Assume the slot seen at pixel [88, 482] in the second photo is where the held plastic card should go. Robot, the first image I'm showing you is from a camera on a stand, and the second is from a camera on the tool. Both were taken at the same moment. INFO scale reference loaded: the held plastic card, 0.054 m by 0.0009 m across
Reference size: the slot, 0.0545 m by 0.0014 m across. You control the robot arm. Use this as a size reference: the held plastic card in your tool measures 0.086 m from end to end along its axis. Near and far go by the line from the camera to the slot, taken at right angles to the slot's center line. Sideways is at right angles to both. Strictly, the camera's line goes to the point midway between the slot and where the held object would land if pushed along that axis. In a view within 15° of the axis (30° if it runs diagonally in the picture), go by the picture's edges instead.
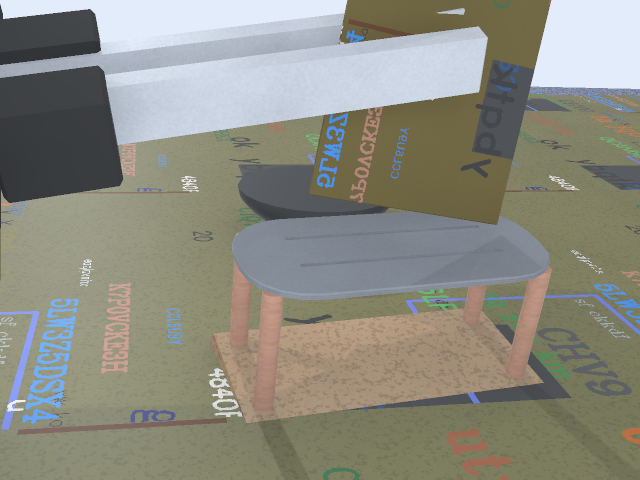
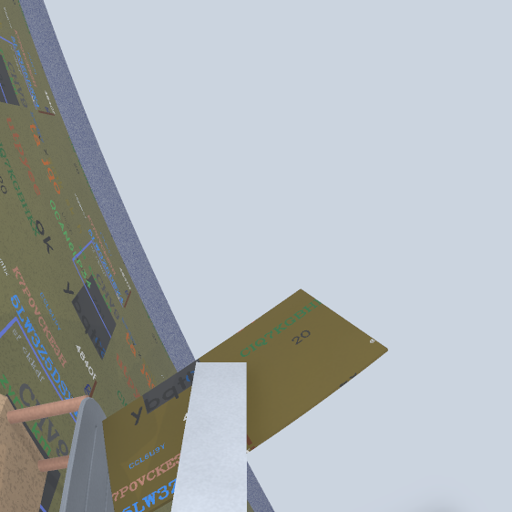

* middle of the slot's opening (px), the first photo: (385, 232)
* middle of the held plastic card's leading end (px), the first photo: (406, 210)
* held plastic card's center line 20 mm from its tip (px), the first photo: (423, 133)
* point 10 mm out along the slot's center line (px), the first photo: (391, 197)
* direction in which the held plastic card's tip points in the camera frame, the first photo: [-0.20, 0.97, 0.17]
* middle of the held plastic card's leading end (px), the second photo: (108, 468)
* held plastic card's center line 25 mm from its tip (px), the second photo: (174, 427)
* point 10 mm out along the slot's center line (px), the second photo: (118, 477)
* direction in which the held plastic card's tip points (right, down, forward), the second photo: [-0.82, 0.54, -0.17]
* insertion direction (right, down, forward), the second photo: [-0.96, 0.26, -0.08]
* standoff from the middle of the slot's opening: 6 mm
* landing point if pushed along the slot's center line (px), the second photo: (90, 472)
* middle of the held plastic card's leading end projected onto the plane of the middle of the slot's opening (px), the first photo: (402, 231)
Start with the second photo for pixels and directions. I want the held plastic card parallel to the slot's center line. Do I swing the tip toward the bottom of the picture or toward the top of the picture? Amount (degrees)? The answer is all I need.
up, 19°
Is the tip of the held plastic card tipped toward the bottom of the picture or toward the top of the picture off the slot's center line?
down
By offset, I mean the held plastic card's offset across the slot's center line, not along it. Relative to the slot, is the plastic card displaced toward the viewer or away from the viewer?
Away from the viewer
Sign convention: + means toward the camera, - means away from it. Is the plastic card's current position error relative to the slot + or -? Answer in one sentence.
The error is -.
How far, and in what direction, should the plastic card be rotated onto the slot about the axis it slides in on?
2 degrees counterclockwise
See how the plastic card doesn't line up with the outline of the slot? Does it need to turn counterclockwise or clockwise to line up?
counterclockwise
